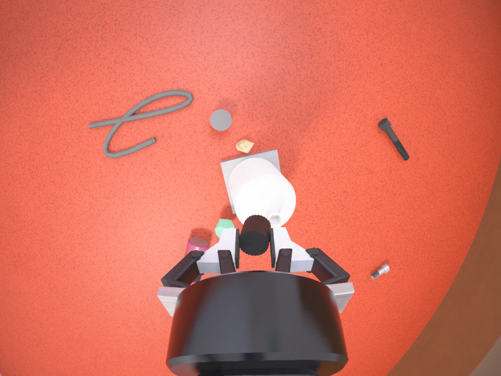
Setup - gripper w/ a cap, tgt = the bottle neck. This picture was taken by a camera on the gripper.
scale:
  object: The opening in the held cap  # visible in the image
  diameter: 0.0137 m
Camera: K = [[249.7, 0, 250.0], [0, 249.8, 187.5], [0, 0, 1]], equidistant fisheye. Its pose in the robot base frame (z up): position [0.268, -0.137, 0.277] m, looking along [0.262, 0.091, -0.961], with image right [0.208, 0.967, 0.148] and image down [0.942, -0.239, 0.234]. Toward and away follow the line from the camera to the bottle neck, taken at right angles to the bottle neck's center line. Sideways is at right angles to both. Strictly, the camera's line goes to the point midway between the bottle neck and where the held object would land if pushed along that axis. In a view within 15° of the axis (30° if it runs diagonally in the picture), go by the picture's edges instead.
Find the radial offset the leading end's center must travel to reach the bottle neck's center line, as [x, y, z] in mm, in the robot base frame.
[23.7, 19.2, -3.3]
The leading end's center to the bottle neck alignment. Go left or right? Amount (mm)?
13.3 mm right
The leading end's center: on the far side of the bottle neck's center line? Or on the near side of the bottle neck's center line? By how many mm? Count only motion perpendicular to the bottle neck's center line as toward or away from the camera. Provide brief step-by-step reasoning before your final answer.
Leading end at (257, 226), bottle neck at (275, 220)
Gap along the axis ≈ 41.0 mm
Pushed straight on, it lands at (246, 199)
Its miss has a component of 30.5 px to the near side
Scale that way ≈ 1.1 px/mm
Offset = 30.5 / 1.1 = 27.7 mm
Final answer: 27.7 mm to the near side
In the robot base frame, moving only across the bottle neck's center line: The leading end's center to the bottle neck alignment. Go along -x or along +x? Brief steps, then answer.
Move right ≈ 13.3 mm, along [-0.22, 0.97, 0.03]
Move to the far side ≈ 27.6 mm, along [0.96, 0.23, -0.13]
x: 13.3 × -0.22 + 27.6 × 0.96 = 23.6 mm
Final answer: +x
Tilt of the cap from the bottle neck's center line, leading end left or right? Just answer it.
right
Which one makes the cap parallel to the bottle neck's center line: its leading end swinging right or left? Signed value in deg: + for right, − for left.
-17
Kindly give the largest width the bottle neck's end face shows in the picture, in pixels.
15
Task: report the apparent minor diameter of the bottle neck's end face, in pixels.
13
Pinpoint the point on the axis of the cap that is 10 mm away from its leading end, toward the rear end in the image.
(255, 235)
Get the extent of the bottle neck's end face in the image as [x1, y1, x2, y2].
[267, 213, 282, 226]
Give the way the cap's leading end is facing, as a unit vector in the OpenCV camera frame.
[0.14, -0.38, 0.91]
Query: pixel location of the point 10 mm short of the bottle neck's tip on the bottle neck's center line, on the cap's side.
(278, 226)
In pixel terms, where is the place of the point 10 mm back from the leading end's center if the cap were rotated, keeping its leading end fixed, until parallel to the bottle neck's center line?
(260, 235)
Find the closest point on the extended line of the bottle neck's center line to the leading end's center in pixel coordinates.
(290, 248)
